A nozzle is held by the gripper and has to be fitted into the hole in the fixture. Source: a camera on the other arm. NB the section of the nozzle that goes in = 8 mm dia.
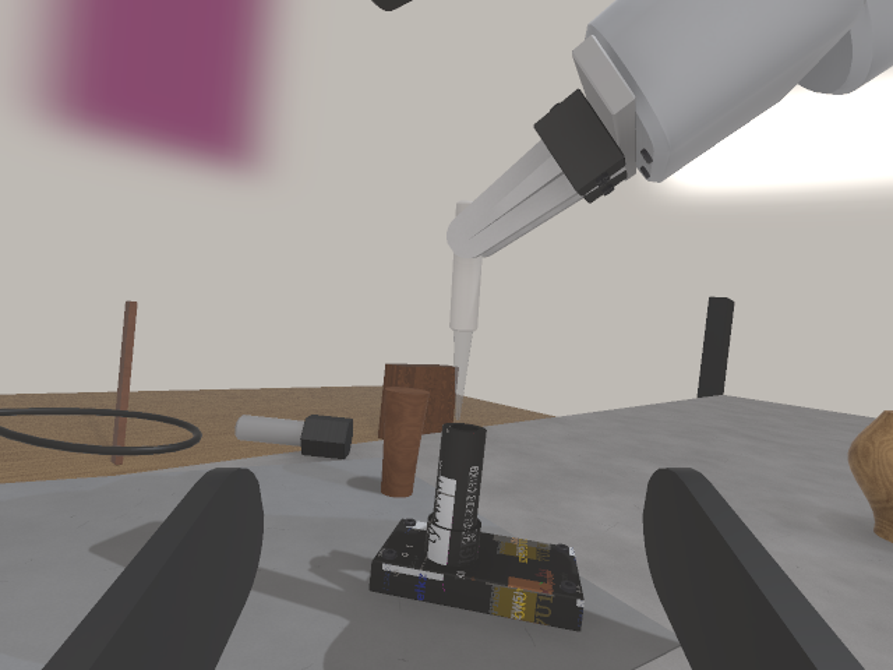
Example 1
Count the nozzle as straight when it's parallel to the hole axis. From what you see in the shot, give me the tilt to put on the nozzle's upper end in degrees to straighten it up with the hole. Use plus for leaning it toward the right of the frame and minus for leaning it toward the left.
2°
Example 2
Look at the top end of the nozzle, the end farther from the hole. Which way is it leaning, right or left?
Left
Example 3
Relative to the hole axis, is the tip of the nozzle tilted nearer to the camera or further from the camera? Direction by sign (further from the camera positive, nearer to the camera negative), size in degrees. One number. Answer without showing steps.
10
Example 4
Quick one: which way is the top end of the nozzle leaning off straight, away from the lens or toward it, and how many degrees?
Toward the lens, 10°
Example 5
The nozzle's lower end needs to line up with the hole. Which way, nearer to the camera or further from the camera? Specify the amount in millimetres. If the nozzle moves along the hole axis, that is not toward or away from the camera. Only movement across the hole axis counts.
Hard to tell from this view: probably between 13.0 mm nearer and 0.0 mm. I'd look again from closer, or from another side.
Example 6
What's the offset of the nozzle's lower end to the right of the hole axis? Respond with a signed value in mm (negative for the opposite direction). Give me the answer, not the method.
-3.2
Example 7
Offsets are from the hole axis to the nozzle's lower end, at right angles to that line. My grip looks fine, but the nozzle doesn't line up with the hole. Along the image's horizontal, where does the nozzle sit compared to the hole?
To the left of it.
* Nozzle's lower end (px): (457, 419)
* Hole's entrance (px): (464, 427)
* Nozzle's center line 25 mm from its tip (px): (461, 362)
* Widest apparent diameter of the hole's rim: 28 px
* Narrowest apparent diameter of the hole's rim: 6 px
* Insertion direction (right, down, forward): [-0.11, 0.99, 0.02]
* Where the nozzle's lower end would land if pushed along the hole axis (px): (457, 425)
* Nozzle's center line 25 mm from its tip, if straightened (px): (464, 360)
